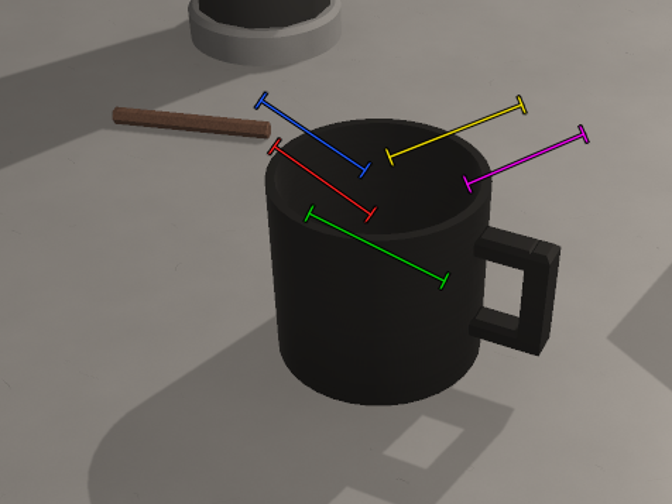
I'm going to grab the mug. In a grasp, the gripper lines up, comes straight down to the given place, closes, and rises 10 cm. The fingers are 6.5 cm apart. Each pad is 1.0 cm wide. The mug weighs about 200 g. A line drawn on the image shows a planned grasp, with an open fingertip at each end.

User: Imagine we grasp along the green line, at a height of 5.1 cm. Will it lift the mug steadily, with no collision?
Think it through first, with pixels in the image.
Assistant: Open fingertips: [309, 213] and [444, 281]
Way in: a finger hits the mug at [455, 219].
Answer: No.
